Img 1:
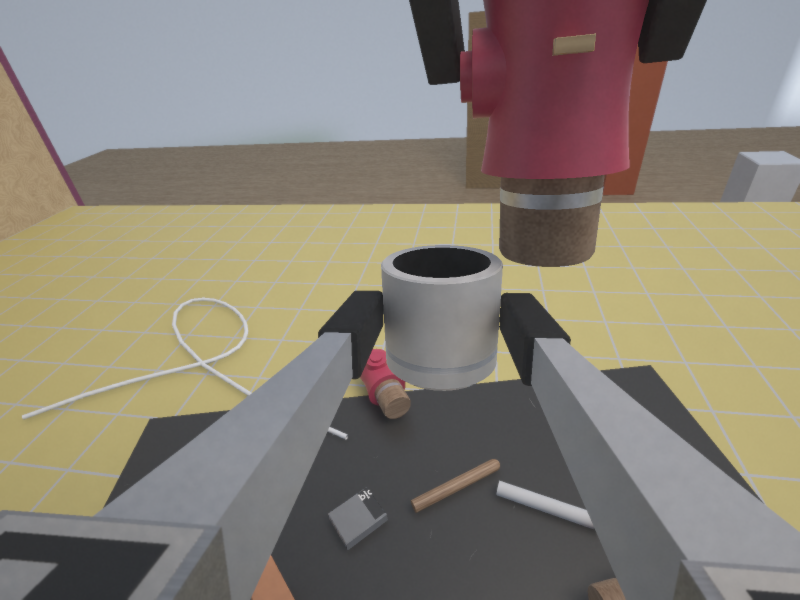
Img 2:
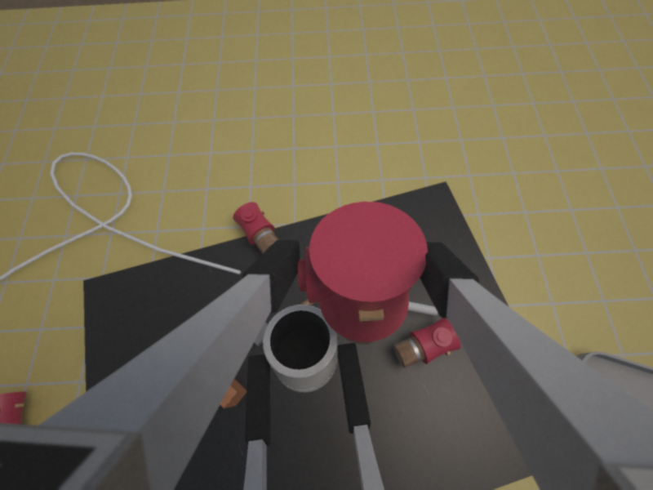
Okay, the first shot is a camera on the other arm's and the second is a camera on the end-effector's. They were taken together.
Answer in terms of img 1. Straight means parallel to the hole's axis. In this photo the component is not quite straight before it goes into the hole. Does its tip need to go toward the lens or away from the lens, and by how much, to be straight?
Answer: Toward the lens, 1.8°
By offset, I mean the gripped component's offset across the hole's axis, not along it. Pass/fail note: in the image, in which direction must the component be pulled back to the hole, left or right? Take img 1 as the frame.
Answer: Left
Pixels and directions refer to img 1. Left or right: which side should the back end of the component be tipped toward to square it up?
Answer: Right
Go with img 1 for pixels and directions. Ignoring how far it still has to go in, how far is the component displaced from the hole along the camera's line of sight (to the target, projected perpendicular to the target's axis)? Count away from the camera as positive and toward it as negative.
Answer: +8 mm
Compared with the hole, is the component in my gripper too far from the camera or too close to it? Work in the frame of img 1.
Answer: It's too far from the camera.
